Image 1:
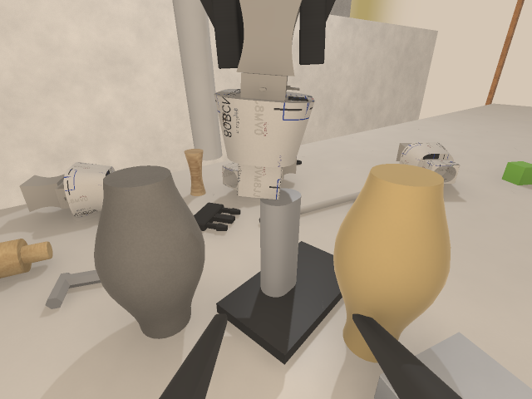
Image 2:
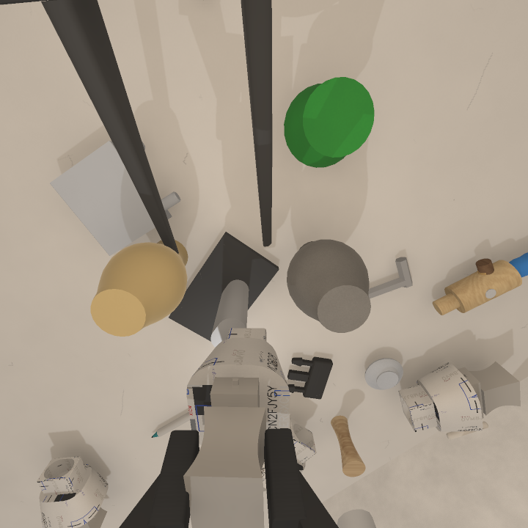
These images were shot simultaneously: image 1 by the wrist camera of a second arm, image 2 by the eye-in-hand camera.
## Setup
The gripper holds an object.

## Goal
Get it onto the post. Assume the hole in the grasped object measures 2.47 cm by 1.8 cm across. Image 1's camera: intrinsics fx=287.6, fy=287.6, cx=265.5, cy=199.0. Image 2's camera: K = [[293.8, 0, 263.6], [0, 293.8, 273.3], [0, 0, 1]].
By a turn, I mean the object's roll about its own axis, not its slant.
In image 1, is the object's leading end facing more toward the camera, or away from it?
Away
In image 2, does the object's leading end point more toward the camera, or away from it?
Away
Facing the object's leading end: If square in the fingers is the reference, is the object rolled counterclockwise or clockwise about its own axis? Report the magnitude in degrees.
4° clockwise
